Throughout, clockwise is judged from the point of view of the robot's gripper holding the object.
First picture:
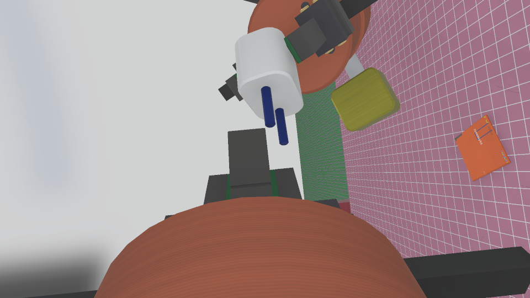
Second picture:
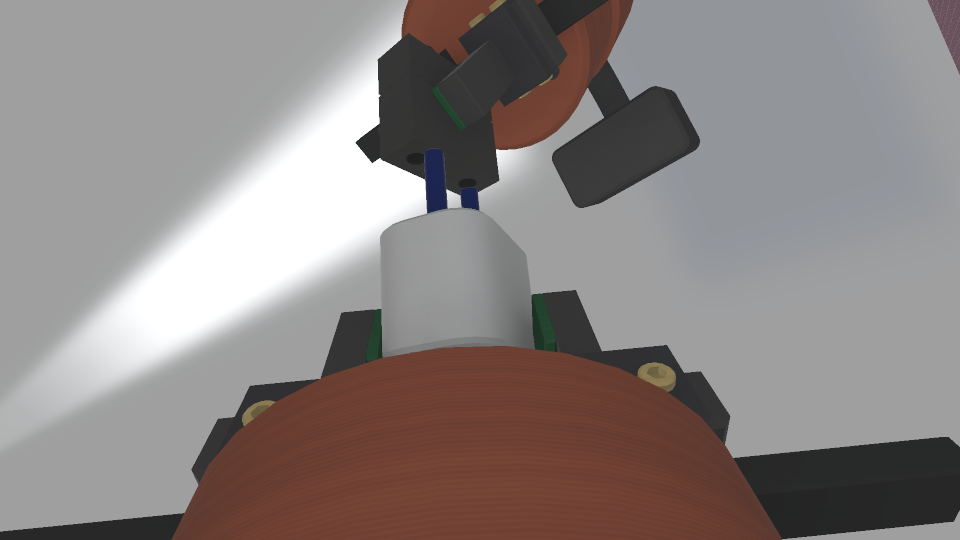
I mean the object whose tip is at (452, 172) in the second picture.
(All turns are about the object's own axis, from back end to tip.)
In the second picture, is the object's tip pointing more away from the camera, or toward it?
away
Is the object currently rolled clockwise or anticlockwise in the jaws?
anticlockwise
